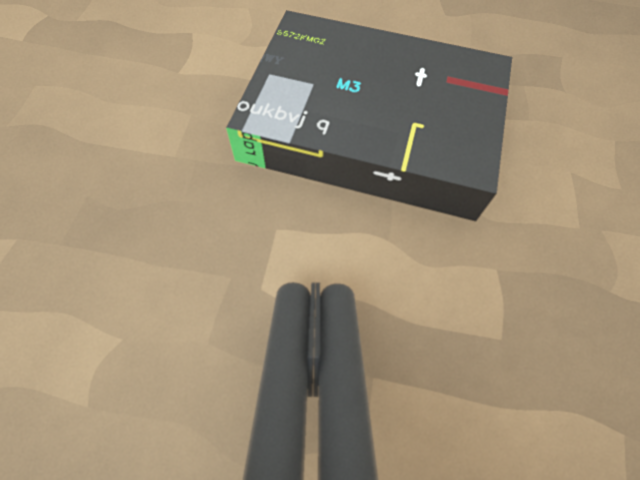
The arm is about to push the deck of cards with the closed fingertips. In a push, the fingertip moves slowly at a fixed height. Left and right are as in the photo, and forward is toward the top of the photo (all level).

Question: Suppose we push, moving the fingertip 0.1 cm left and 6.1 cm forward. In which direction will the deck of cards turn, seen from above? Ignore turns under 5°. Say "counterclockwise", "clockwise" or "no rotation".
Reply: clockwise
